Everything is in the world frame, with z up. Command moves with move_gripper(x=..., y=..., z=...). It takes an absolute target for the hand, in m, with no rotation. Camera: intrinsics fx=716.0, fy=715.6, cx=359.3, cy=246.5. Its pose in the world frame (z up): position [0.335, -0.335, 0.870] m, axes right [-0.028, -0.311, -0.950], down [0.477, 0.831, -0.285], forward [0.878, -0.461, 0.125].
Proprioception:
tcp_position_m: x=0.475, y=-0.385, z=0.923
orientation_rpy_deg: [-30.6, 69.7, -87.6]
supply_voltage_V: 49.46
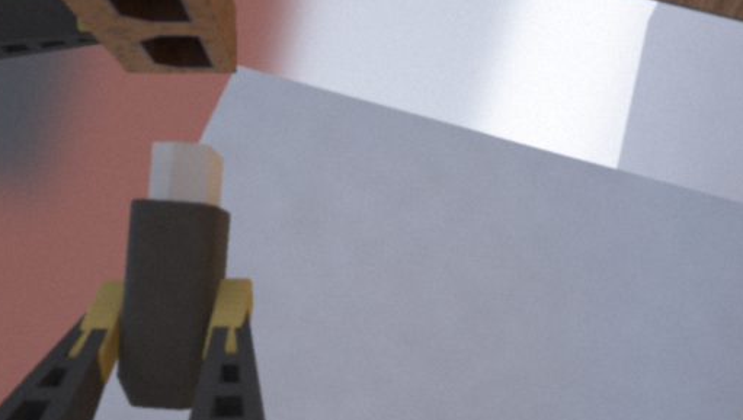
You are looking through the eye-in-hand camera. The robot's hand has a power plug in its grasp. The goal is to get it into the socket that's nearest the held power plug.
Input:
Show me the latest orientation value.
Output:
[-30.6, 69.7, -87.6]
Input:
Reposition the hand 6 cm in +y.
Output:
move_gripper(x=0.475, y=-0.325, z=0.923)
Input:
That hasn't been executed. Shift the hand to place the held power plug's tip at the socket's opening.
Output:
move_gripper(x=0.469, y=-0.404, z=0.933)
